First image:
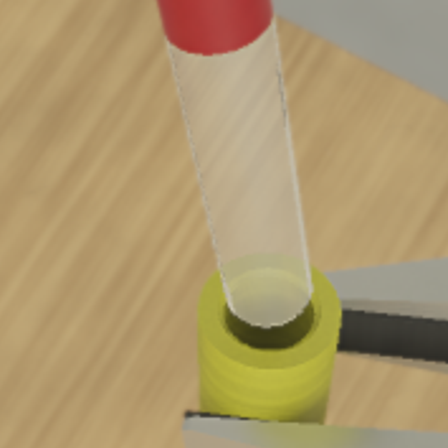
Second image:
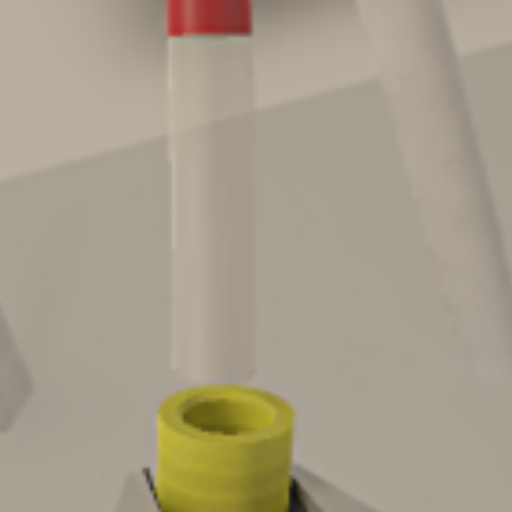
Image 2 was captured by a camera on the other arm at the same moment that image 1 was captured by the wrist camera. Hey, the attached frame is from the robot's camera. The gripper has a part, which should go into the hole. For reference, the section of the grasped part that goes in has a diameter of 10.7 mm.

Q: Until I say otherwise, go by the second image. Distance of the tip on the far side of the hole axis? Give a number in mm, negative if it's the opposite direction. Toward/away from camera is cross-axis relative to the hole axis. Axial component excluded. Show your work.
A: The second image: tip at (215, 376), hole at (226, 412)
The first image: tip at (269, 294), hole at (269, 308)
Let g be the gap along the axis, d the offset away from the second image's camera, and s the offset to the right in the second image
s ≈ -1.7 mm
In the second image it looks 4.6 mm out along the axis: 0.9 g + 0.43 d = 4.6
In the first image it looks -0.1 mm across the axis (right is positive): -0.95 d + 0.3 s = -0.1
Solving: g = 5.3 mm, d = -0.4 mm
Answer: -0.4
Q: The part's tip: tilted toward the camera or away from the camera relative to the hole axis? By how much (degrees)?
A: toward, 9°
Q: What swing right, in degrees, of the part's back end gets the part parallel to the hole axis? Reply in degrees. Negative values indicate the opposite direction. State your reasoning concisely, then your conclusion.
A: Tip at (215, 376)
30 mm back along its center line: (212, 145)
If it were straight, that would be at (222, 150)
The difference has a component of 10.1 px left
At about 8.01 px/mm, that's 10.1 / 8.01 = 1.3 mm
Its back end leans asin(1.3 / 30) = 2° that way, so its tip points right
Answer: +2
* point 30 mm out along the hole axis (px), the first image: (281, 145)
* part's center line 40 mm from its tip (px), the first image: (223, 47)
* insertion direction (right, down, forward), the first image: [0.01, 0.62, 0.79]
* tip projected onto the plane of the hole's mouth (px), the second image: (213, 413)
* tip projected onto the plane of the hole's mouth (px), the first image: (267, 320)
